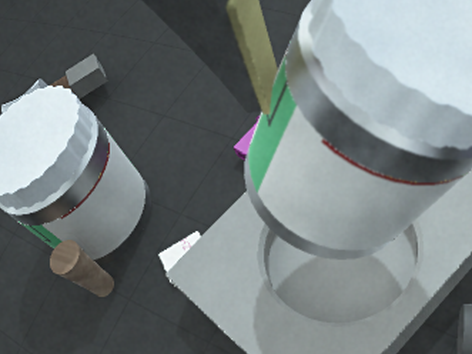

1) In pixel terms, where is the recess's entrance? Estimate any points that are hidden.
(339, 246)

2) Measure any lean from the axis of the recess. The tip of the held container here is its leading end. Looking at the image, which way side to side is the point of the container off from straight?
Left

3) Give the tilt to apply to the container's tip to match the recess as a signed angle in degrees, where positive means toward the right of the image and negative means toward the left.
+24°

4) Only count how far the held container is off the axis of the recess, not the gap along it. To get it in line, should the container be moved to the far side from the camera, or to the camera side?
To the camera side, 5.0 mm.

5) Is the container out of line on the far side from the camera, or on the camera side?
On the far side from the camera, 5.0 mm.

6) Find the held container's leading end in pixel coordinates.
(329, 181)

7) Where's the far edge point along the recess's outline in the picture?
(326, 181)

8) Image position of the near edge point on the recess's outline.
(354, 319)

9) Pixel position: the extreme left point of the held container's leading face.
(250, 183)

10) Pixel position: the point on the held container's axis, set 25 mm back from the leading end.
(358, 138)

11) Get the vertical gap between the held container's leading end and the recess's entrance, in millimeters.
38.1

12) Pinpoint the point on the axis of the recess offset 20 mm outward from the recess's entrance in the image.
(334, 221)

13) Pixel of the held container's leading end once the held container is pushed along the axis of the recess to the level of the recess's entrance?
(339, 234)
